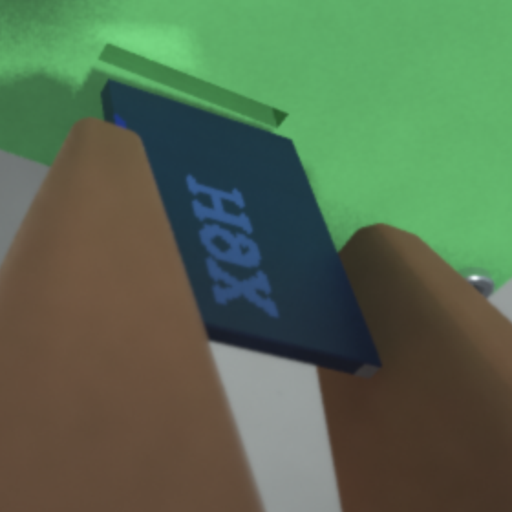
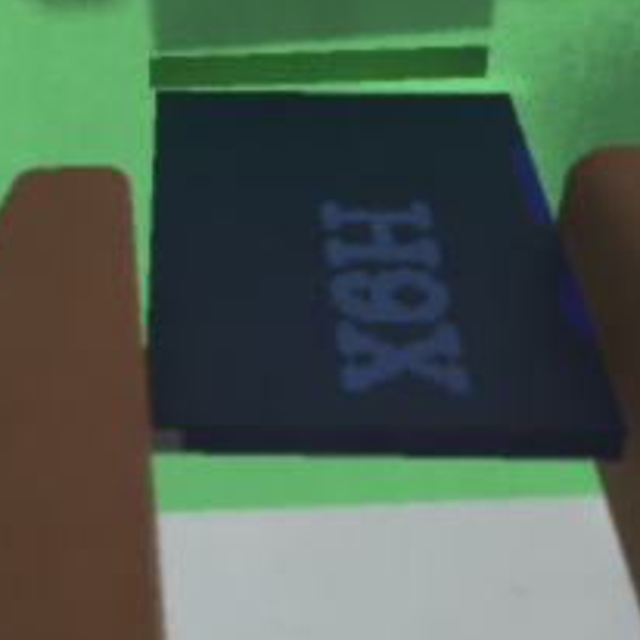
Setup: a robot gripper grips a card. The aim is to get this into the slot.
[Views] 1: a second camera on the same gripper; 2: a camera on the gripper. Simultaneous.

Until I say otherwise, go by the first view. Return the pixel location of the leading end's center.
[198, 115]
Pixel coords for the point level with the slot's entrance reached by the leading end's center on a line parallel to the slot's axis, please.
[195, 87]
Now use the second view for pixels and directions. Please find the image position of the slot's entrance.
[318, 67]
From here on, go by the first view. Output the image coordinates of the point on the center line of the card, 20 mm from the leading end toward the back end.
[235, 244]
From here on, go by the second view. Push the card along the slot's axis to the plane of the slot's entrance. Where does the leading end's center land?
[318, 67]
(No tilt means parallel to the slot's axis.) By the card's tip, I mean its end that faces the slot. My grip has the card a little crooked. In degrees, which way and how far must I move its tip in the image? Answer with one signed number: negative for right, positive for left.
5°
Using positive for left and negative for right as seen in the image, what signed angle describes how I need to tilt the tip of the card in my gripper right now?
5°
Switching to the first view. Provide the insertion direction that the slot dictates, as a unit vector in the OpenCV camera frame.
[0.02, -0.65, 0.76]
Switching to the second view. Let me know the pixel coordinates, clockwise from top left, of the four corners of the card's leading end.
[155, 89], [508, 90], [505, 116], [156, 115]
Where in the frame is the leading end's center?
[330, 102]
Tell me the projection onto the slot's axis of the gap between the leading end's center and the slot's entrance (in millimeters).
5.3
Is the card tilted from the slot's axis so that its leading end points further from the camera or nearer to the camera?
Nearer
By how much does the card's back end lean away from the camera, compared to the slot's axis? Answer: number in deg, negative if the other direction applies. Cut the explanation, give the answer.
2
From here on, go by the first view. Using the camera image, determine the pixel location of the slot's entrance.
[195, 87]
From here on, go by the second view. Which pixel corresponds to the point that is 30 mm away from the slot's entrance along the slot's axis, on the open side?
[403, 324]
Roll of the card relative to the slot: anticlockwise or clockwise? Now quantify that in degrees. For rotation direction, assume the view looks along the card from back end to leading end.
0°
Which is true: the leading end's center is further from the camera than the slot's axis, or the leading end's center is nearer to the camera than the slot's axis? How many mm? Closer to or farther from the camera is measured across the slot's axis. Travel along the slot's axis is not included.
0.0 mm
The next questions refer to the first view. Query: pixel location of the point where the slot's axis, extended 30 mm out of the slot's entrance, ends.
[219, 286]
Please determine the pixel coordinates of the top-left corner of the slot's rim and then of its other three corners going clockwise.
[107, 42], [289, 113], [277, 128], [97, 59]
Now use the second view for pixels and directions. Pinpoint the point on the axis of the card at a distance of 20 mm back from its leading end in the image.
[358, 290]
